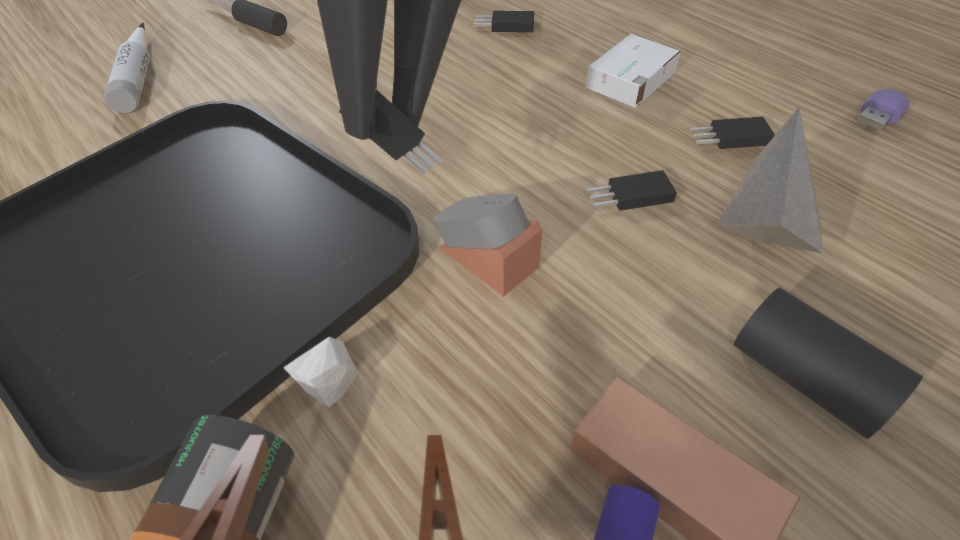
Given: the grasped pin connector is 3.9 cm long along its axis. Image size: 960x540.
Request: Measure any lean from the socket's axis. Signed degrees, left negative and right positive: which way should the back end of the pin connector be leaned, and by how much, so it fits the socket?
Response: +21°
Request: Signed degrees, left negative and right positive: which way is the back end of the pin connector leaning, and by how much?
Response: -21°
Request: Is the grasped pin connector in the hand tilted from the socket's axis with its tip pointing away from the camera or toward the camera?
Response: Away
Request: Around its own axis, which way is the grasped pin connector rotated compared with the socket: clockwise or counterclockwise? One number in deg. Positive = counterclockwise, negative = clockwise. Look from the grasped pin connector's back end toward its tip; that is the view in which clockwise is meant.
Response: 14
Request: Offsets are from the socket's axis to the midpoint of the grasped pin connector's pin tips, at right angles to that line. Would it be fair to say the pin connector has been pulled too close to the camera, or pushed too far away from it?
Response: pulled
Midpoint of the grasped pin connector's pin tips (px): (433,167)
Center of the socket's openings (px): (494,202)
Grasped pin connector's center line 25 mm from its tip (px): (382,122)
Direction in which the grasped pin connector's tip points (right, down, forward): [0.71, 0.58, 0.40]
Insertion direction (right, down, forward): [0.43, 0.83, 0.35]
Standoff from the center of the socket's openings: 24 mm
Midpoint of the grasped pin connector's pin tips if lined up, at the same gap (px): (468,147)
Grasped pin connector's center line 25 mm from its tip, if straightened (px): (402,106)
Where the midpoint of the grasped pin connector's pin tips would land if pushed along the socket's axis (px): (460,222)
